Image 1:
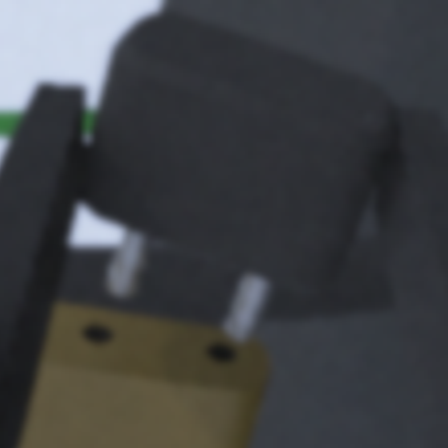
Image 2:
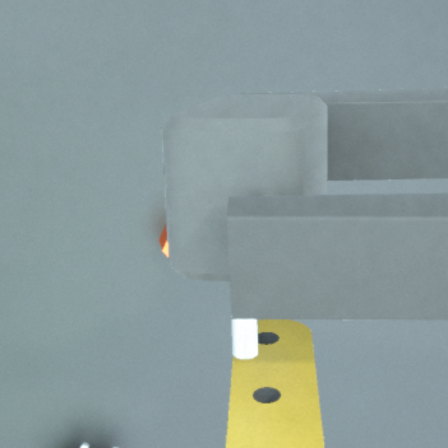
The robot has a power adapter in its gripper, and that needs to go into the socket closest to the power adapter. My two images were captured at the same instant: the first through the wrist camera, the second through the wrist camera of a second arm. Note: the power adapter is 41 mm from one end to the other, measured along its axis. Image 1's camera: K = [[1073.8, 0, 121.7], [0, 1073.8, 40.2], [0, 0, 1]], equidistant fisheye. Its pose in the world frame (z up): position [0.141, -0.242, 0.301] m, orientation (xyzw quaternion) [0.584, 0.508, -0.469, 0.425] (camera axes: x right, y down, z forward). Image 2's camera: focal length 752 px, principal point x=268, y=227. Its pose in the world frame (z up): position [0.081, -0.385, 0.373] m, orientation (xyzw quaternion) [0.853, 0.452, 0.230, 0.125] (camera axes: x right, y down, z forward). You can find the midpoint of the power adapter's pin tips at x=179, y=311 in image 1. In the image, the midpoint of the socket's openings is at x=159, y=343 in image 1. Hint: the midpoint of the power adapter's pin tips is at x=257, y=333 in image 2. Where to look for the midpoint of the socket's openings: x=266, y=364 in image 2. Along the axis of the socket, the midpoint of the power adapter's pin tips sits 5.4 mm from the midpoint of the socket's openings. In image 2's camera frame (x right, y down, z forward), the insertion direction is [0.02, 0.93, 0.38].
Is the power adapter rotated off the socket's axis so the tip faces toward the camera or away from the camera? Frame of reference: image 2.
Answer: Toward
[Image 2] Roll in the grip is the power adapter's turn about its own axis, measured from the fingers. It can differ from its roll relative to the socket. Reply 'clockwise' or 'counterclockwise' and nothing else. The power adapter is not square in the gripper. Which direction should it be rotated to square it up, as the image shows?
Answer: counterclockwise
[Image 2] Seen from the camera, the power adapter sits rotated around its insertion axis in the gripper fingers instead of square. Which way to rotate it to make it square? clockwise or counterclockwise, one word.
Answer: counterclockwise
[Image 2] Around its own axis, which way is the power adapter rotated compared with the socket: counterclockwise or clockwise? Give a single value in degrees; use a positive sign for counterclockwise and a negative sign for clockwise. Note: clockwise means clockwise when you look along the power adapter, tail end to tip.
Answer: -11.2
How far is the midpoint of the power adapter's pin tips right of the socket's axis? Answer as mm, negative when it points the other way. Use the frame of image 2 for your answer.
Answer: -2
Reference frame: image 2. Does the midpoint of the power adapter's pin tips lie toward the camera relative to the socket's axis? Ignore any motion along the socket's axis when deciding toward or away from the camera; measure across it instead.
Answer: No
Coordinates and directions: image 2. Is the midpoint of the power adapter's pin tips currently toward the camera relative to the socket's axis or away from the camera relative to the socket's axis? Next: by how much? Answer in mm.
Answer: 2 mm away
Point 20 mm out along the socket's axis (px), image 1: x=180, y=234
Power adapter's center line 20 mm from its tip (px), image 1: x=217, y=201
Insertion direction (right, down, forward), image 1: [-0.13, 0.92, 0.38]
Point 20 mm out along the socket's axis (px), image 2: x=264, y=265
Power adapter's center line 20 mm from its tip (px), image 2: x=254, y=227
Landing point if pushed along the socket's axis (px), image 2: x=257, y=358
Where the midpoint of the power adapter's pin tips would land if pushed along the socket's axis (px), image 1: x=174, y=339
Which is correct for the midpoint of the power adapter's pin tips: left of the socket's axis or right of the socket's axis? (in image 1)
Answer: Right
